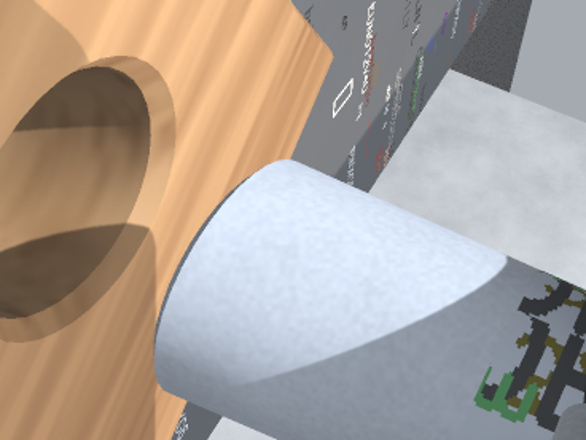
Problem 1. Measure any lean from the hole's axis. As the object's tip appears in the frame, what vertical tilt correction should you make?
Tip tilted down
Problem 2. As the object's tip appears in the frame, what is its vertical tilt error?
Tip tilted up
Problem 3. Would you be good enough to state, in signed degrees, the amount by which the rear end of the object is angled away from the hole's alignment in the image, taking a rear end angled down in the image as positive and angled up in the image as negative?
+3°
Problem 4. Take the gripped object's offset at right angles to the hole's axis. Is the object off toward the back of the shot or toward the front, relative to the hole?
Toward the front
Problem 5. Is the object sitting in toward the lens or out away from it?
in
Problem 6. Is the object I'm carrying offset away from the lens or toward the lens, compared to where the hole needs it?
It's offset toward the lens.
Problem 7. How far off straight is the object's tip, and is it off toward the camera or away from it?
2°, away from the camera
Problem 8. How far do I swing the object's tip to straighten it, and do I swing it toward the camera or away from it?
2°, toward the camera
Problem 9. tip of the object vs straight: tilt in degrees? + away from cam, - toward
+2°
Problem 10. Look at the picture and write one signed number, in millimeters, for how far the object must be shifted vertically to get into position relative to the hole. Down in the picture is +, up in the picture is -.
-2 mm
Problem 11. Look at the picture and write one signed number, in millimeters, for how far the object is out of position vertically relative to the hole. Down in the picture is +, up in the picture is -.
+2 mm
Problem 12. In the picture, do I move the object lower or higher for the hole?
Move it higher in the picture.
